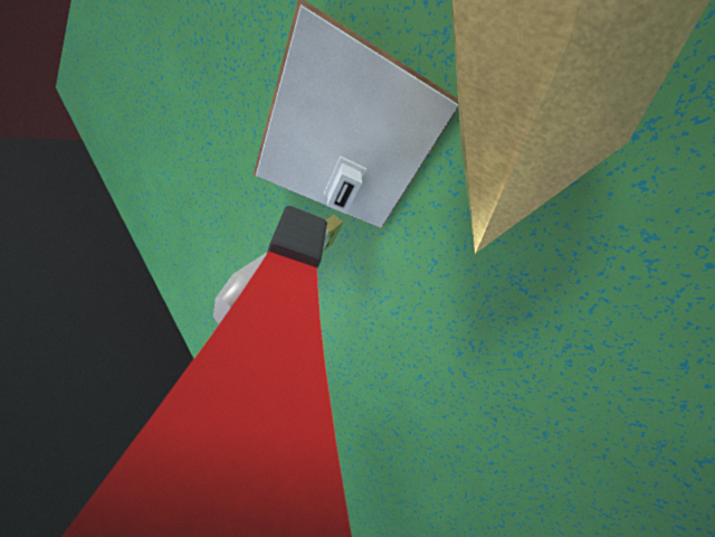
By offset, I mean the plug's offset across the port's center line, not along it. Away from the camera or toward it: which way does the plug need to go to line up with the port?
away
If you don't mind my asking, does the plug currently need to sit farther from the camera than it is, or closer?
farther
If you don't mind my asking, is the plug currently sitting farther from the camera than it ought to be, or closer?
closer
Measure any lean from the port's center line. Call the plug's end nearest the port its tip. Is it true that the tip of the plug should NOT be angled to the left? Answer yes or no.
no
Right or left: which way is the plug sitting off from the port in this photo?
left
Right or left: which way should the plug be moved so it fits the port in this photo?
right
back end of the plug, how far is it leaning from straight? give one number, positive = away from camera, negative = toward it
-6°
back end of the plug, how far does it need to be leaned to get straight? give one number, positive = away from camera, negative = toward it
+6°
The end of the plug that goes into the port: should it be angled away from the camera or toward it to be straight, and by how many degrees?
Toward the camera, 6°
